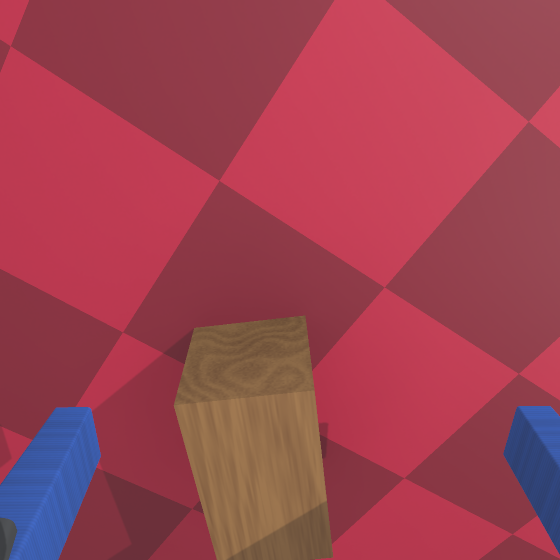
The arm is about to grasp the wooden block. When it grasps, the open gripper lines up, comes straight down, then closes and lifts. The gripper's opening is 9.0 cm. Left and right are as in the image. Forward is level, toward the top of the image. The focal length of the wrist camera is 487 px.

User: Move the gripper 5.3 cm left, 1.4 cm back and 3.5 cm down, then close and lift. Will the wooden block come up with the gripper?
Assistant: No.
